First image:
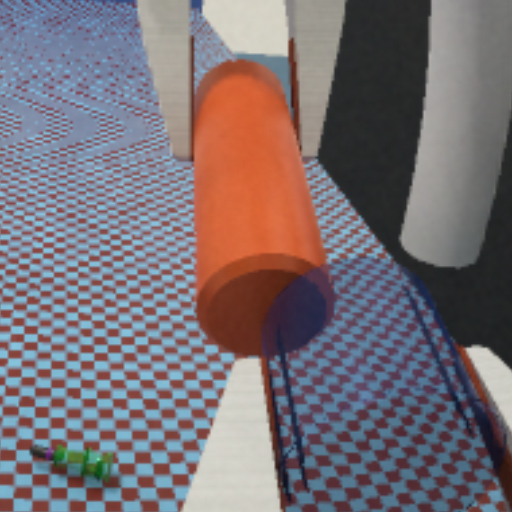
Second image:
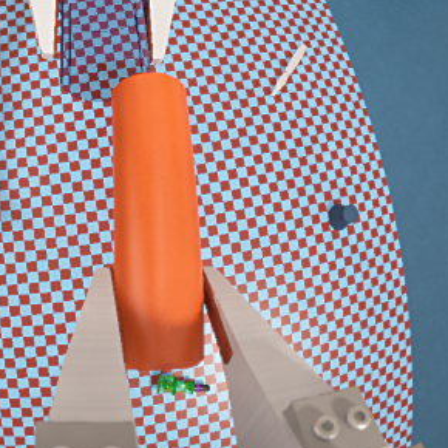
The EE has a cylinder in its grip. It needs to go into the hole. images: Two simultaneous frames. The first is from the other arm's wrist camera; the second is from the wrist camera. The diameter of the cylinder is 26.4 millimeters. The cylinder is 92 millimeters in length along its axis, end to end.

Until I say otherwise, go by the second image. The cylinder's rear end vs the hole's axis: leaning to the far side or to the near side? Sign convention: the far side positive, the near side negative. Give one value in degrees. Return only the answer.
-4

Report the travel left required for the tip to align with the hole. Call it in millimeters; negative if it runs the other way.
14.8

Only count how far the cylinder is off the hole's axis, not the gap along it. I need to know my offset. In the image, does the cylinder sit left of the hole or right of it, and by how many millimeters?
Right of it, 14.8 mm
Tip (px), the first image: (267, 315)
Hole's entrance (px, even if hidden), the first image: (348, 329)
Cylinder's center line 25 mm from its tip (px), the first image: (257, 236)
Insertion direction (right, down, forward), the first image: [0.02, 0.38, -0.92]
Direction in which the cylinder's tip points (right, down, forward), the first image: [0.00, 0.45, -0.90]
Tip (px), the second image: (148, 89)
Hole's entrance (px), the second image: (106, 82)
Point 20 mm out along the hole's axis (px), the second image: (108, 134)
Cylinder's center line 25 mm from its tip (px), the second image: (152, 154)
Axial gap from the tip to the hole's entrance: 3.3 mm
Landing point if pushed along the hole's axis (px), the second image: (147, 81)
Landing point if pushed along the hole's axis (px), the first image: (269, 327)

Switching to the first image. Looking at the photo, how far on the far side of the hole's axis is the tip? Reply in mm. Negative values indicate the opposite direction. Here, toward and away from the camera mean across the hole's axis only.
-5.3

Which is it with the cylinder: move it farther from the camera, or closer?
Move it farther from the camera, 5.3 mm.
